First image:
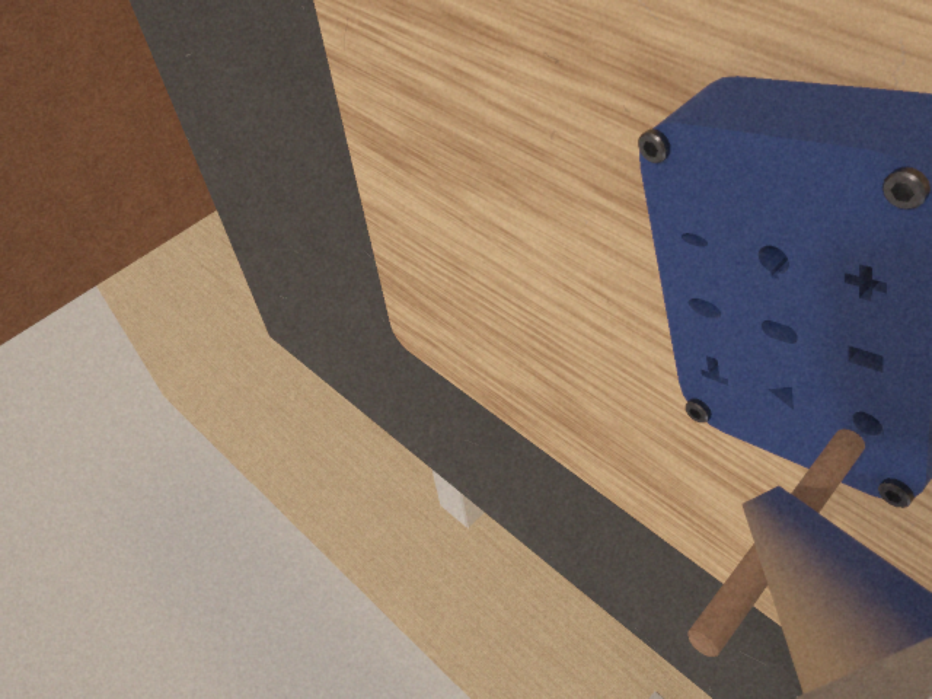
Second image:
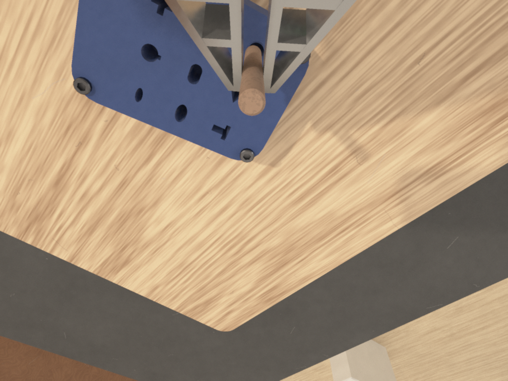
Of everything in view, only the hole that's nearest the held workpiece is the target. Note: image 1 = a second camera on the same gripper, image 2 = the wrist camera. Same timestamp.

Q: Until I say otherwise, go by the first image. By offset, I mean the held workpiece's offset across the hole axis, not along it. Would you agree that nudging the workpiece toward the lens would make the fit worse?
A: Yes
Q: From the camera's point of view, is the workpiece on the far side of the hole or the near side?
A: The near side
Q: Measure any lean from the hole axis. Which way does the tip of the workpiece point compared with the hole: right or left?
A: Left
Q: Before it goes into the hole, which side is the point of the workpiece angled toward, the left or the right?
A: It's angled toward the left.
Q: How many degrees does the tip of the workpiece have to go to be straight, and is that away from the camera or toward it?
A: 2°, toward the camera
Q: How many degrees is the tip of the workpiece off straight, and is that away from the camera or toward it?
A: 2°, away from the camera
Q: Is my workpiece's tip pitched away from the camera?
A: Yes.
